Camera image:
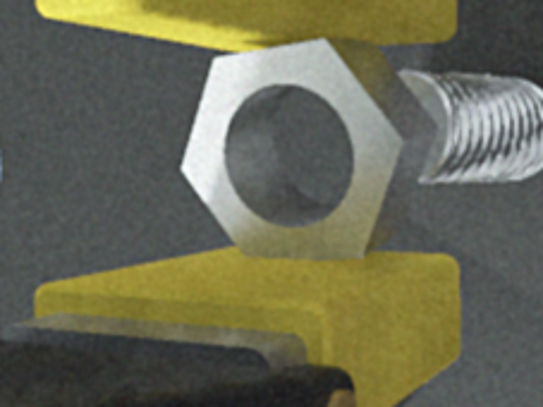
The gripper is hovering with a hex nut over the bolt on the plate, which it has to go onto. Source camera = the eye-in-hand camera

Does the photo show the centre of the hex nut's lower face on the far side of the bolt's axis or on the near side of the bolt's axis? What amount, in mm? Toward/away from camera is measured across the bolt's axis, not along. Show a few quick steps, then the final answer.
Leading end at (331, 140), bolt at (405, 127)
Gap along the axis ≈ 8.2 mm
Pushed straight on, it lands at (385, 140)
Its miss has a component of 19.9 px to the far side
Scale that way ≈ 7.64 px/mm
Offset = 19.9 / 7.64 = 2.6 mm
Answer: Far side, 2.6 mm
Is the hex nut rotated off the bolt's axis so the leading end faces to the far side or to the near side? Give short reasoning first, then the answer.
Leading end at (331, 140)
10 mm back along its center line: (287, 155)
If it were straight, that would be at (257, 139)
The difference has a component of 24.8 px to the near side
At about 7.75 px/mm, that's 24.8 / 7.75 = 3.2 mm
Its tail end leans asin(3.2 / 10) = 19° that way, so its leading end points to the far side
Answer: Far side
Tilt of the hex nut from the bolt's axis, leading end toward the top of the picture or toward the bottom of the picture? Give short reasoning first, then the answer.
Leading end at (331, 140)
10 mm back along its center line: (287, 155)
If it were straight, that would be at (257, 139)
The difference has a component of 15.2 px toward the bottom of the picture
At about 11.12 px/mm, that's 15.2 / 11.12 = 1.4 mm
Its tail end leans asin(1.4 / 10) = 8° that way, so its leading end points toward the top of the picture
Answer: Up
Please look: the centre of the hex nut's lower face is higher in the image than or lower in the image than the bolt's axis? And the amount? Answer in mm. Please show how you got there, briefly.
Leading end at (331, 140), bolt at (405, 127)
Gap along the axis ≈ 8.2 mm
Pushed straight on, it lands at (385, 140)
Its miss has a component of 13.3 px toward the bottom of the picture
Scale that way ≈ 9.72 px/mm
Offset = 13.3 / 9.72 = 1.4 mm
Answer: Lower, 1.4 mm
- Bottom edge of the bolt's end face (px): (404, 183)
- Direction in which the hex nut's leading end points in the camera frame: [0.45, -0.11, 0.89]
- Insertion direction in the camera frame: [0.72, 0.03, 0.70]
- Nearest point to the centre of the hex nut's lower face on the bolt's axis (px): (352, 126)
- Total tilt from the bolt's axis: 20°
